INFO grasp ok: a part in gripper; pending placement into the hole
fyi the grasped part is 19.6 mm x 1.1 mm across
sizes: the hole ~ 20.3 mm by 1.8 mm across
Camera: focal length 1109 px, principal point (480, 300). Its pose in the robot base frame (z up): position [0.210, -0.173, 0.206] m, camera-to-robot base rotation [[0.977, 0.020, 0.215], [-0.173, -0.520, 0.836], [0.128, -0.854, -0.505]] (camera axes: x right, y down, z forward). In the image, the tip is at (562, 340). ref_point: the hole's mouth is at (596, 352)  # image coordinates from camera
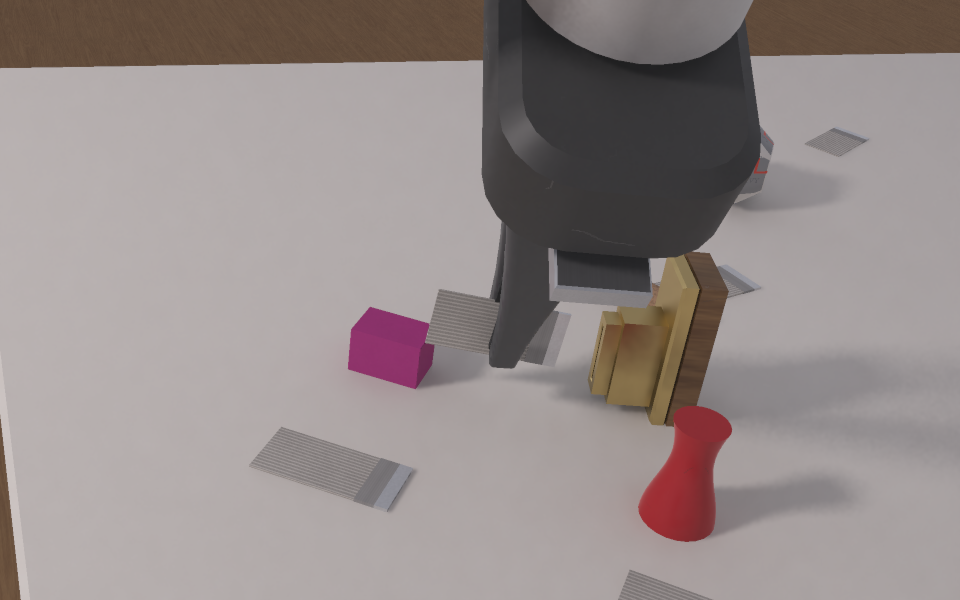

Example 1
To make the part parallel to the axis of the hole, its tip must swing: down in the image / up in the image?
up
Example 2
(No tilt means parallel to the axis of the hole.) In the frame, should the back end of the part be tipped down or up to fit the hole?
down
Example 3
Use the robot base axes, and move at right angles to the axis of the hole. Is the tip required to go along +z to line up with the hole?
no
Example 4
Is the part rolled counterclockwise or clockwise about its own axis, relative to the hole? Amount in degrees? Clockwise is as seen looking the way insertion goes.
0°
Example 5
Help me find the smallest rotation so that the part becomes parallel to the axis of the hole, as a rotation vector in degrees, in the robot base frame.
[-1, -6, 2]
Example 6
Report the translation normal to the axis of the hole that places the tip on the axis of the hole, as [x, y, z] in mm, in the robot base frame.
[0.0, -0.1, -3.4]
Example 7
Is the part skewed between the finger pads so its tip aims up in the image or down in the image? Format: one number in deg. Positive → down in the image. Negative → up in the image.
5
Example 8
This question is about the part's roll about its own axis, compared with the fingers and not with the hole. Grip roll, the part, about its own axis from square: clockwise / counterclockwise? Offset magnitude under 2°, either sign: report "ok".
counterclockwise
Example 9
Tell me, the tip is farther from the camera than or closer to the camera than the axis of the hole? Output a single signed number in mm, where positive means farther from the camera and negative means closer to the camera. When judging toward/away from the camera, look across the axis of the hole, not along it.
-1.8
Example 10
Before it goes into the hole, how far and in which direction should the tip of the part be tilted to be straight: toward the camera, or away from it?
2° toward the camera
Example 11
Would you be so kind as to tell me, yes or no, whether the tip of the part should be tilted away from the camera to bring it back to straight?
No
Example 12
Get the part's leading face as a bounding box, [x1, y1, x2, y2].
[553, 313, 571, 367]
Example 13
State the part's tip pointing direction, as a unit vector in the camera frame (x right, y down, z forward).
[0.97, 0.19, 0.15]
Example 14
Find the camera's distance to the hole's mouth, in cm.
35.3 cm
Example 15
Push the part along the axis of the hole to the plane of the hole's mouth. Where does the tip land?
(598, 343)
